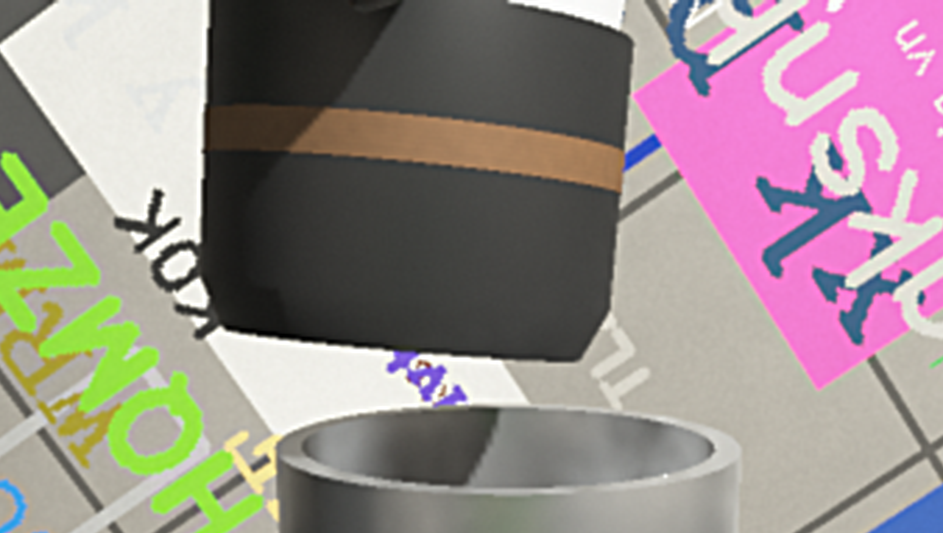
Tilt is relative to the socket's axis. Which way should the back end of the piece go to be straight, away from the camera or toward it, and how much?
Toward the camera, 5.7 degrees.
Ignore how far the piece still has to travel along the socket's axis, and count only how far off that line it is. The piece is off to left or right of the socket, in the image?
Left
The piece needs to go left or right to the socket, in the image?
Right
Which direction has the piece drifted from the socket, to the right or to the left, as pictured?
It has drifted to the left.
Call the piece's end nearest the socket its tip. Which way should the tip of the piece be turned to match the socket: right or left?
Right
